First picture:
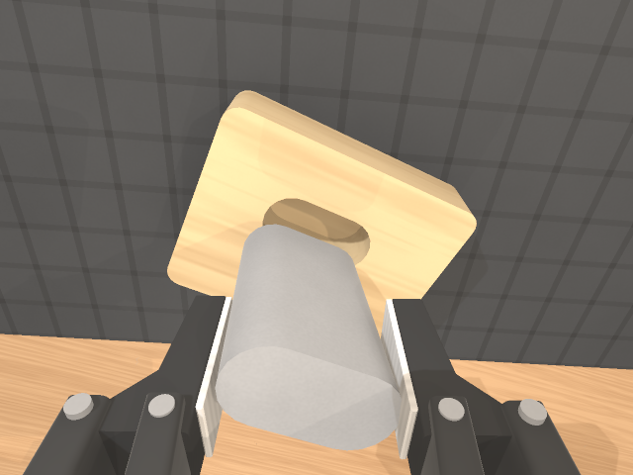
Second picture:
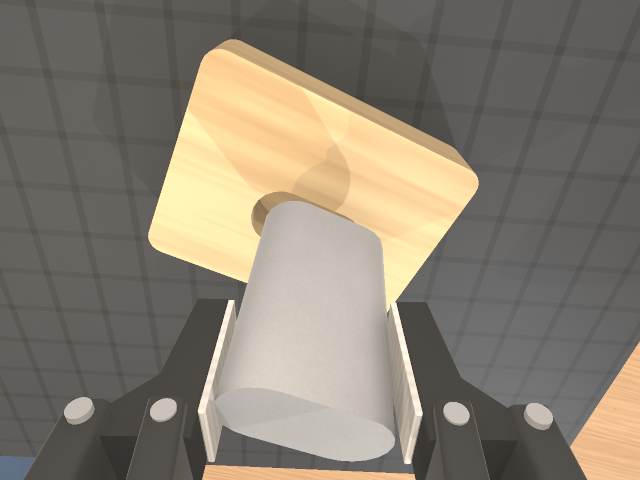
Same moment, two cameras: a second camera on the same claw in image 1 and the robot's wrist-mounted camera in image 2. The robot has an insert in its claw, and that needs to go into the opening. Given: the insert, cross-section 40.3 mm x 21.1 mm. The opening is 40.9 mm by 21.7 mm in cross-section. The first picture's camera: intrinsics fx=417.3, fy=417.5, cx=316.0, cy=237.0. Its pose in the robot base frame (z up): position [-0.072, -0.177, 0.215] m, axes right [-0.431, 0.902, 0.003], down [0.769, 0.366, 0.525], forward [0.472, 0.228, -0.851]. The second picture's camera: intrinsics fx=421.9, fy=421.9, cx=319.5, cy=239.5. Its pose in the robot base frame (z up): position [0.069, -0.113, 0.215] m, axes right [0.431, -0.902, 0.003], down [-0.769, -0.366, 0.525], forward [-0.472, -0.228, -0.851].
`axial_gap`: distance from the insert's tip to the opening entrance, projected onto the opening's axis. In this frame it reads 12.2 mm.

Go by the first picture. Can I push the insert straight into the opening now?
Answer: No. Tilt the insert's rear end 4 degrees left and 8 degrees away from the camera, pivoting on its leading end. Move the insert 5.8 mm right and 3.9 mm towards the camera. Then guide it straight in.
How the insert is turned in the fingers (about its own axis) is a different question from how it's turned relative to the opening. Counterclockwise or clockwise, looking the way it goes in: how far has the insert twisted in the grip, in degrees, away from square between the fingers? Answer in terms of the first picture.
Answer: clockwise, 24 degrees
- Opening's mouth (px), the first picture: (317, 235)
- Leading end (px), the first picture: (300, 263)
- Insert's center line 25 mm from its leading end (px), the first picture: (303, 302)
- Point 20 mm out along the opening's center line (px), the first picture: (317, 267)
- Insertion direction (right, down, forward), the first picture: [0.00, -0.52, 0.85]
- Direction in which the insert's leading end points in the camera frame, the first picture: [-0.08, -0.40, 0.91]
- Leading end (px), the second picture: (324, 239)
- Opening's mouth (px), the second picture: (307, 230)
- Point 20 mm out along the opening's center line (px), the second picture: (305, 262)
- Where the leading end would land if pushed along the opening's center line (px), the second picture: (323, 220)
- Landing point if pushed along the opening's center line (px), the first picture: (301, 244)
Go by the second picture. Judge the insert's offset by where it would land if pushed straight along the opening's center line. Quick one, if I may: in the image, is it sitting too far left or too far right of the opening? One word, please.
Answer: right
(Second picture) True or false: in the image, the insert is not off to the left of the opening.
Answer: True
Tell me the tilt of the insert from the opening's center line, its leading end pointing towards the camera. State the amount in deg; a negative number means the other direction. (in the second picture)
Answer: 8
